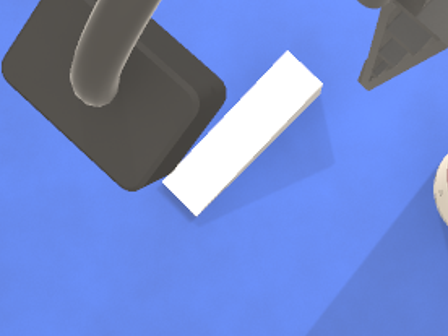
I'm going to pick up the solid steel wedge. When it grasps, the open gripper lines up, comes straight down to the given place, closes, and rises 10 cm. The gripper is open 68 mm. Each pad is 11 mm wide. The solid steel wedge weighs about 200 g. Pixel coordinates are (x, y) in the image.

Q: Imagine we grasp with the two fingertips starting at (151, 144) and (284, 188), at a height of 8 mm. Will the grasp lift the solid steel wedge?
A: No.
